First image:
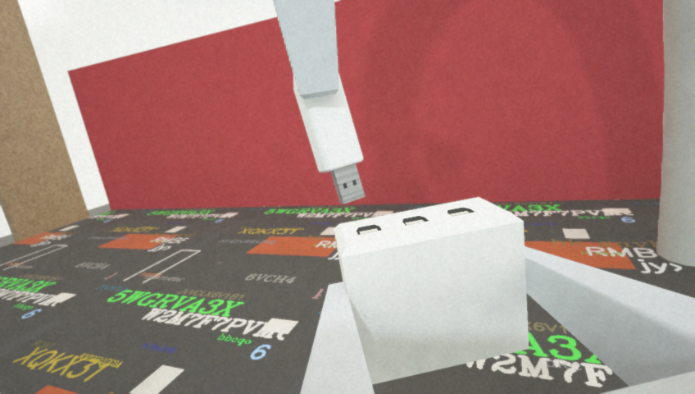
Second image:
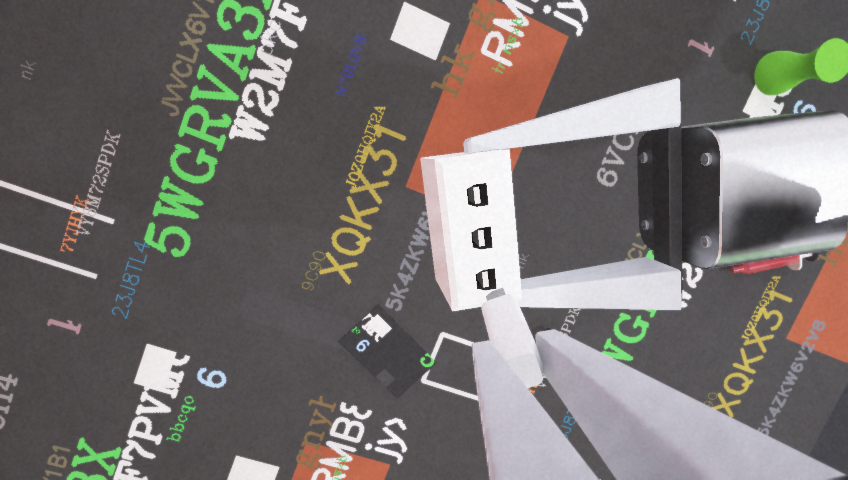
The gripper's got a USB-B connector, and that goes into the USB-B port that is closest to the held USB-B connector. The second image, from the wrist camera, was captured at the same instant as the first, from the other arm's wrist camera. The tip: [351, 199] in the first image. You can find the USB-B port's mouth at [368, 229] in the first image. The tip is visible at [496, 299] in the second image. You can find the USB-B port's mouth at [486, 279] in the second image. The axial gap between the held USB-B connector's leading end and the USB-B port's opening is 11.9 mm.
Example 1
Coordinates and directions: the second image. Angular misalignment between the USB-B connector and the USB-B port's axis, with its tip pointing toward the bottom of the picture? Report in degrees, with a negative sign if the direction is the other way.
-7
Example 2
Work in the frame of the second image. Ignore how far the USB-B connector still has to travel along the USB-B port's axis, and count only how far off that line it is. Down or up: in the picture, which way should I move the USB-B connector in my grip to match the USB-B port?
up
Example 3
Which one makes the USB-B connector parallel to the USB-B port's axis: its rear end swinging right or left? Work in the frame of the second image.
Right
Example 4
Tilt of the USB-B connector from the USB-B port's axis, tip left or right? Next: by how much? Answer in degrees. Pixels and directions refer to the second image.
Right, 6°
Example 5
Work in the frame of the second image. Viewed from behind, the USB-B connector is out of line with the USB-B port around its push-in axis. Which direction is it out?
Counterclockwise
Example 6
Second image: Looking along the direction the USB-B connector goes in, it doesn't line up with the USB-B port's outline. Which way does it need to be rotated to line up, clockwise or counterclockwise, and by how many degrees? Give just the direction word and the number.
clockwise 14
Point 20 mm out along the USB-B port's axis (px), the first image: [359, 174]
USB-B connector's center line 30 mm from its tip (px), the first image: [325, 115]
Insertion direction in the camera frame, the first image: [0.16, 0.95, 0.25]
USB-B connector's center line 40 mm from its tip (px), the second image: [517, 358]
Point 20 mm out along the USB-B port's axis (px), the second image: [499, 295]
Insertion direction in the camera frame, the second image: [-0.12, -0.20, 0.97]
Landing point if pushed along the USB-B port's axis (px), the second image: [488, 290]
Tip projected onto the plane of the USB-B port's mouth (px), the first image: [356, 232]
